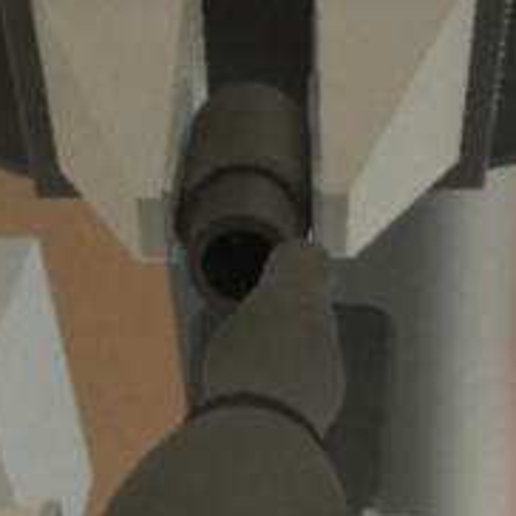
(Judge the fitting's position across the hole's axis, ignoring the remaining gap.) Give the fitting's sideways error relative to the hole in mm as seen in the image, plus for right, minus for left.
+5.0 mm
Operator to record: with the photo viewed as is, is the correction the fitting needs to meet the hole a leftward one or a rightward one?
Leftward
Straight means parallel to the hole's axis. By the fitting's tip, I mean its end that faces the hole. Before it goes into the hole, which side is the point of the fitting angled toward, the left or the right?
It's angled toward the right.
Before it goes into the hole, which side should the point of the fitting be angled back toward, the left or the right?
It should be angled back toward the left.
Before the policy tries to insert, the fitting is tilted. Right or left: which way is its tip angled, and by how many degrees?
Right, 8 degrees
